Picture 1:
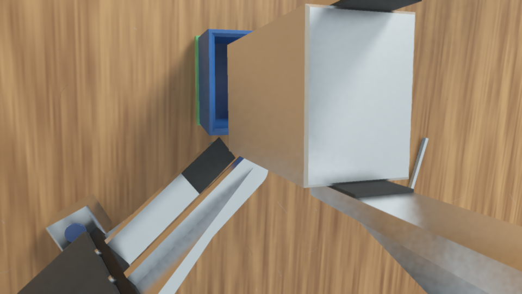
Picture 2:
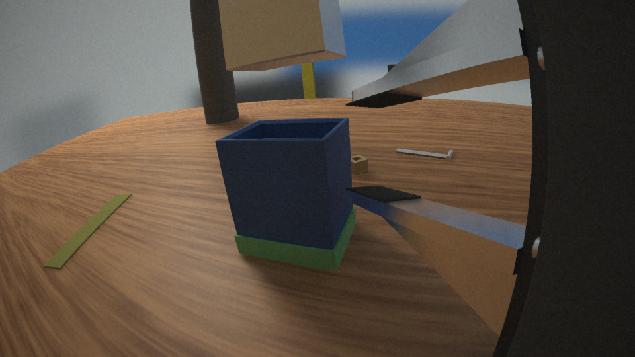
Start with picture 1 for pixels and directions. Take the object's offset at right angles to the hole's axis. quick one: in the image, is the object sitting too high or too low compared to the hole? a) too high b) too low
b

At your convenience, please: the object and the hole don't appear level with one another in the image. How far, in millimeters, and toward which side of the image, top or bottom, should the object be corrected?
Toward the top, 5.9 mm

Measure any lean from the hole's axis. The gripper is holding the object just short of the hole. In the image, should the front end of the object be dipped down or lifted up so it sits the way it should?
up

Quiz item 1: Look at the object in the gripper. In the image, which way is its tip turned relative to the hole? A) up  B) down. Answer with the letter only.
B

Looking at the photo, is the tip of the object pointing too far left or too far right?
It's pointing too far left.

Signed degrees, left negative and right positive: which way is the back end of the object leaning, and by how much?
+5°

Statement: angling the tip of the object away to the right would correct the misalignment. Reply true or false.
true
